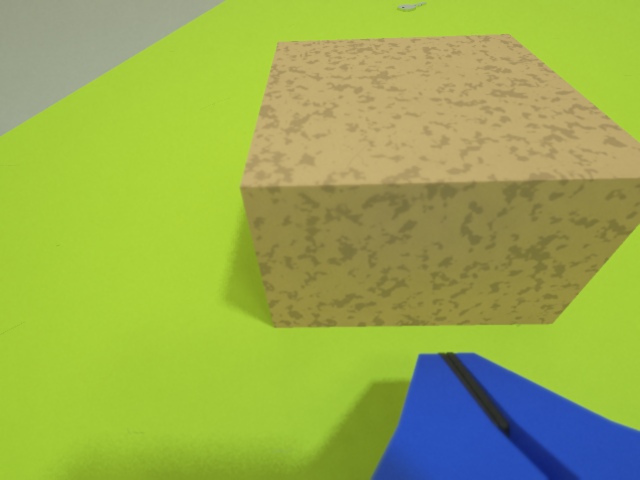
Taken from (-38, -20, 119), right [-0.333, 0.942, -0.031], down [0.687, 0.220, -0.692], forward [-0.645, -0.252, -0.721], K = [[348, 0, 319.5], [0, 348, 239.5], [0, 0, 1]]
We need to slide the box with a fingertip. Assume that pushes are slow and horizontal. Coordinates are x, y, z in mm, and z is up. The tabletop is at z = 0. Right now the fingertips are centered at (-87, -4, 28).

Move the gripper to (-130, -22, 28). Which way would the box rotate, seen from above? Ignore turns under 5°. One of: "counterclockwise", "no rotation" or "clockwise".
no rotation

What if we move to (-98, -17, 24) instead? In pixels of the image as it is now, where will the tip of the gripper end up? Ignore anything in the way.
(403, 323)

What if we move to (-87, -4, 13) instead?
(433, 383)
